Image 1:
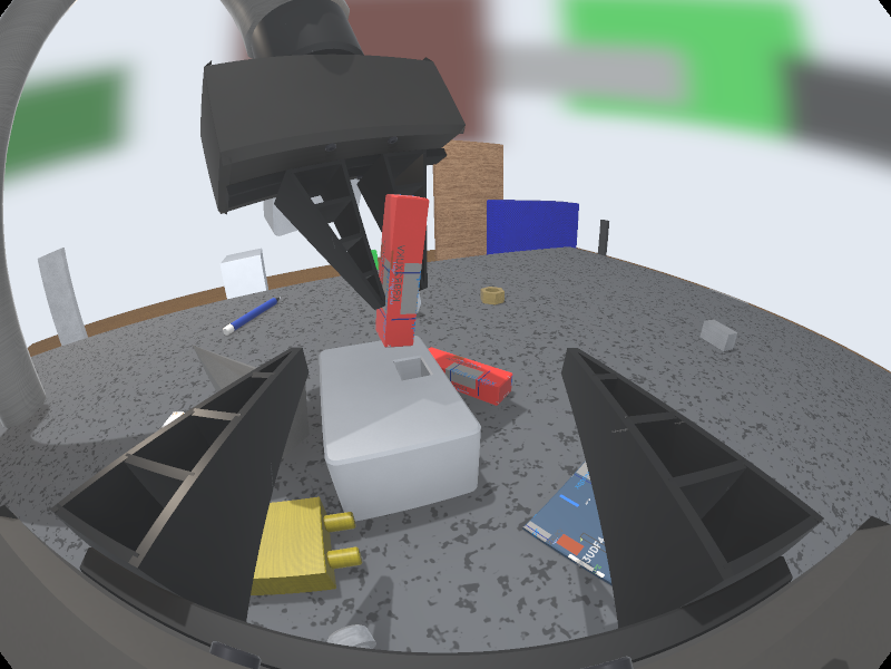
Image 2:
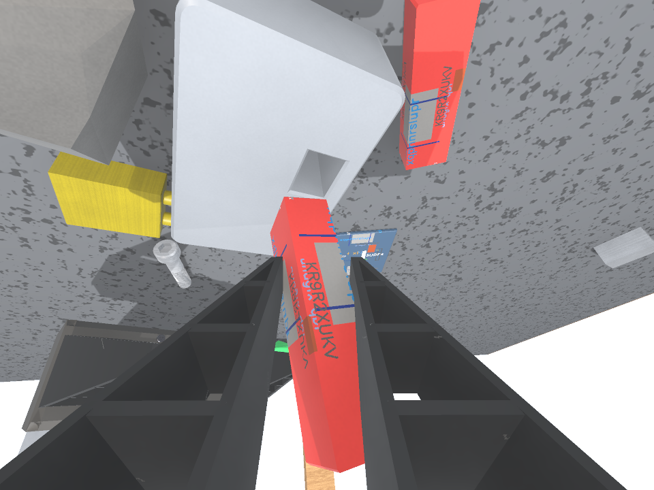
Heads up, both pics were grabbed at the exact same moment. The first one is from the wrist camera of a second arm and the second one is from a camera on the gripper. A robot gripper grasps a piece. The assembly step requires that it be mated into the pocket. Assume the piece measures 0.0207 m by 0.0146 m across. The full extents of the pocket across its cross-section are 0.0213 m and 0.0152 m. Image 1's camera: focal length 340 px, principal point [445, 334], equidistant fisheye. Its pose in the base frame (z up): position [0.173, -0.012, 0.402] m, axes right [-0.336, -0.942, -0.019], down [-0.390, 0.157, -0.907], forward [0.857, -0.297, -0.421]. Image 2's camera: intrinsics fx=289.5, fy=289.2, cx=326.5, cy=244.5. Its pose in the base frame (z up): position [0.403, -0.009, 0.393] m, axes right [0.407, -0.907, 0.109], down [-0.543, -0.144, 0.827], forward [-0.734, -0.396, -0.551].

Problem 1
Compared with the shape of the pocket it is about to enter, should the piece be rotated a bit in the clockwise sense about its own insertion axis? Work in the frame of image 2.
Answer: Yes
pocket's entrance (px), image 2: [317, 177]
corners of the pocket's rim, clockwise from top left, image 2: [308, 151], [346, 162], [323, 199], [290, 191]
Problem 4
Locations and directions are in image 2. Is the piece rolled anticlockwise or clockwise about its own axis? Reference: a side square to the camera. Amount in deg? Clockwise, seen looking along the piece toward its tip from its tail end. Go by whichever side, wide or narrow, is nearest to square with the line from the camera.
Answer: clockwise, 23.2°
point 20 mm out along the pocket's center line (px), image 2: [322, 216]
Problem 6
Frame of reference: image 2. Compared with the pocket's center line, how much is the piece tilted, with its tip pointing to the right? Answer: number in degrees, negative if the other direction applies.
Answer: -6.5
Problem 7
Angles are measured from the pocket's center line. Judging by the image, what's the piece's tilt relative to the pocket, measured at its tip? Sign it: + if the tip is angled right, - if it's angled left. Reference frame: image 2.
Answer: -6.5°
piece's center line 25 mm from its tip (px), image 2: [310, 280]
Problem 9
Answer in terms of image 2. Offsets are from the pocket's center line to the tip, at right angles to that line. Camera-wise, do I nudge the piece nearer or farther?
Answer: farther
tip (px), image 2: [296, 215]
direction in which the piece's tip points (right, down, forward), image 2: [-0.22, -0.86, 0.46]
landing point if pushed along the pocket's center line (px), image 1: [396, 371]
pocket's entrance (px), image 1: [412, 367]
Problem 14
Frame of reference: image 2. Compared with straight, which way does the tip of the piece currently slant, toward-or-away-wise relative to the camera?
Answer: Toward the camera
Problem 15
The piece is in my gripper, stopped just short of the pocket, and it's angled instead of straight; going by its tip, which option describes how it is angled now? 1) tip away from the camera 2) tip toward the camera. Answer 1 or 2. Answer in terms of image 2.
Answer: 2
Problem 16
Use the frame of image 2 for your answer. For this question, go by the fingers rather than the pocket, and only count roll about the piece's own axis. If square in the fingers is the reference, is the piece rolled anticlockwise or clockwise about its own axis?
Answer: clockwise
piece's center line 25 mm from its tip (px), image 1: [397, 292]
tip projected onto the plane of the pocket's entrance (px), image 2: [293, 175]
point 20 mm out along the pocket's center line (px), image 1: [409, 334]
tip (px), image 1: [393, 338]
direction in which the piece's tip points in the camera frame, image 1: [-0.13, 0.90, 0.41]
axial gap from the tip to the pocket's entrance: 20 mm
